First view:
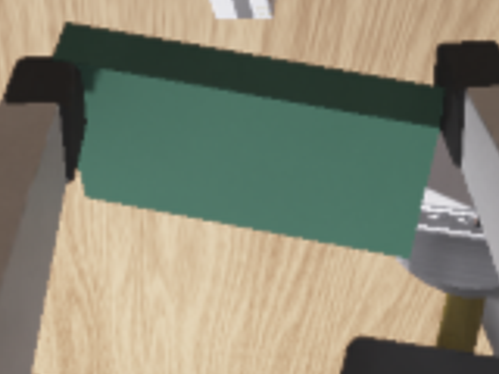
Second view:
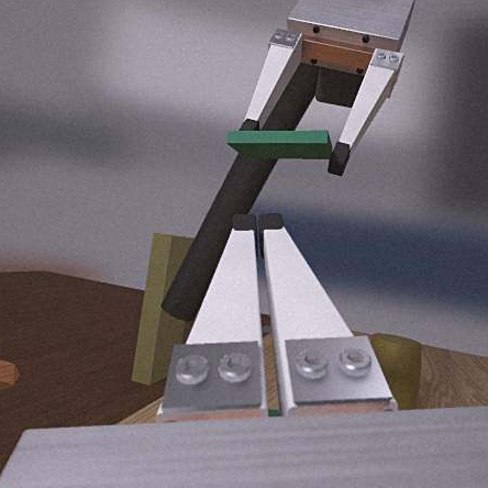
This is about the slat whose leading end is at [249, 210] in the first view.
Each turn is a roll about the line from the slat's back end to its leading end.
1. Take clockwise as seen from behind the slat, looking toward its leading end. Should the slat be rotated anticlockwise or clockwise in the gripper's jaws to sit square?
Anticlockwise

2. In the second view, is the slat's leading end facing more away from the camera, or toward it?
Toward

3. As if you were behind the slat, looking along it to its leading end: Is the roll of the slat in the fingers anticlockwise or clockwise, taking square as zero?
Clockwise

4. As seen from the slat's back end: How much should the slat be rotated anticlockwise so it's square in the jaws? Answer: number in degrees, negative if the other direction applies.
14.6

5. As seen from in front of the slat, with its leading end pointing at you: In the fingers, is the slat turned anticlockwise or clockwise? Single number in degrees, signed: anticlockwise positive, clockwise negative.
14.6
